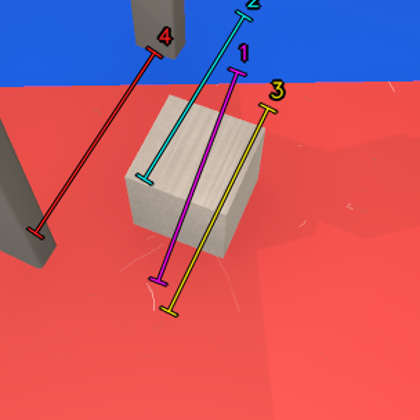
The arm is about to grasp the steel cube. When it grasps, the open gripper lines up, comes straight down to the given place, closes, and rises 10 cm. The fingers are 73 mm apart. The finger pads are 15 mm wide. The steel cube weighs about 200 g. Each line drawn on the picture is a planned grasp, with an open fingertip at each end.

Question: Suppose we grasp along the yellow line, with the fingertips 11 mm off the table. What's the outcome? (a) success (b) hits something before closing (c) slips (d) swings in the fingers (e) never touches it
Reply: a
